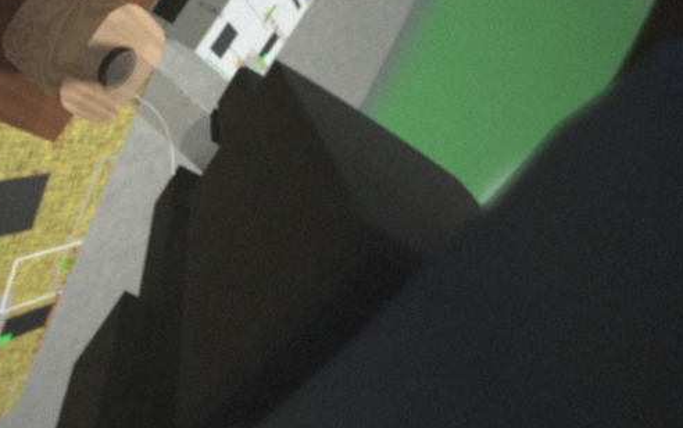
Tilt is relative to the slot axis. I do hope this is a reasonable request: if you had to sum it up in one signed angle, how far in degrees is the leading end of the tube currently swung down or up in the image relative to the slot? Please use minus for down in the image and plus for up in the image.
+4.5°
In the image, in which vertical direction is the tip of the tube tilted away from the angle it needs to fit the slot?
Up
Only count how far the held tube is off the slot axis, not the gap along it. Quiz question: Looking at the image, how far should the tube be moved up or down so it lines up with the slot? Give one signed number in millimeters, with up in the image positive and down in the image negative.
-1 mm
